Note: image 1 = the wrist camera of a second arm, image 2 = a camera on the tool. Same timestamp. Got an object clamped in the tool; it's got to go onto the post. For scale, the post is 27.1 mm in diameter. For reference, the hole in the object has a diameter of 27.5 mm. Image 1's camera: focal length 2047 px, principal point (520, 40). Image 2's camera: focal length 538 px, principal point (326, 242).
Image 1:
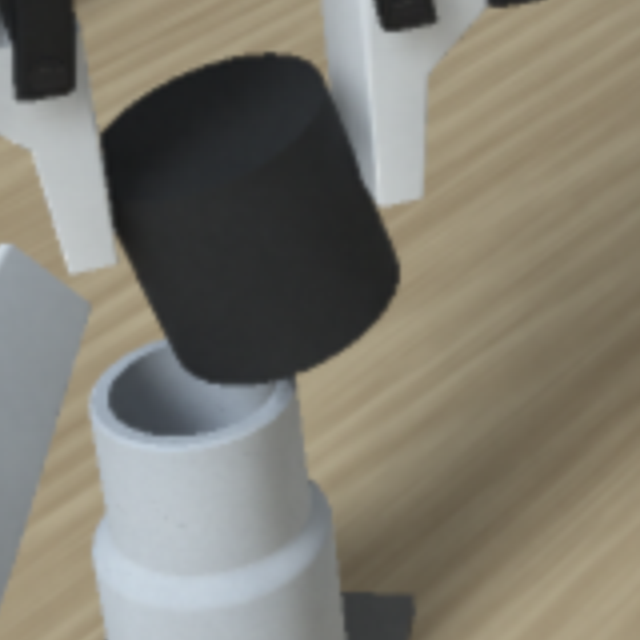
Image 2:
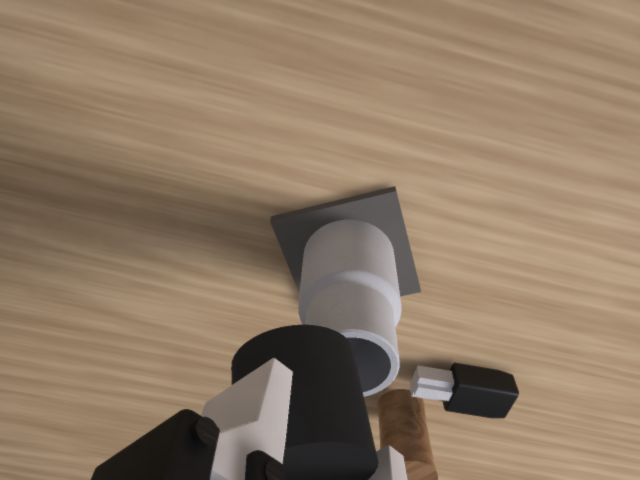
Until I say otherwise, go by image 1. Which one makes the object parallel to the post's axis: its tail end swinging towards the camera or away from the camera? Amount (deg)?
Away, 2°
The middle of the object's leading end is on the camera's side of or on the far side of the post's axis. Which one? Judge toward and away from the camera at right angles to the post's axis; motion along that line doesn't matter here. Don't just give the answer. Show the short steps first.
Image 1: leading end at (287, 305), post at (192, 386)
Image 2: leading end at (293, 361), post at (350, 366)
Let g be the gap along the axis, d the offset away from image 1's camera, and s the offset to the right in image 1
s ≈ 13.7 mm
In image 1 it looks 8.6 mm out along the axis: 0.84 g + 0.55 d - 0.02 s = 8.6
In image 2 it looks -15.2 mm across the axis (right is positive): -0.86 d - 0.52 s = -15.2
Solving: g = 4.4 mm, d = 9.4 mm
Answer: Far side
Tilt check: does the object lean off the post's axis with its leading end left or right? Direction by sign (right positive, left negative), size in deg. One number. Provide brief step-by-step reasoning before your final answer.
Leading end at (287, 305)
30 mm back along its center line: (206, 126)
If it were straight, that would be at (264, 107)
The difference has a component of 60.3 px left
At about 7.85 px/mm, that's 60.3 / 7.85 = 7.7 mm
Its tail end leans asin(7.7 / 30) = 15° that way, so its leading end points right
Answer: 15
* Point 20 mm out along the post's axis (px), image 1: (174, 254)
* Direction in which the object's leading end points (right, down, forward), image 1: [0.29, 0.83, 0.48]
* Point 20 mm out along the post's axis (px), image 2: (352, 427)
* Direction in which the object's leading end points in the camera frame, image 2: [-0.15, -0.70, 0.70]
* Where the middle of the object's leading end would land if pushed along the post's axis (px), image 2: (294, 349)
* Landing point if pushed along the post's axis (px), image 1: (290, 332)
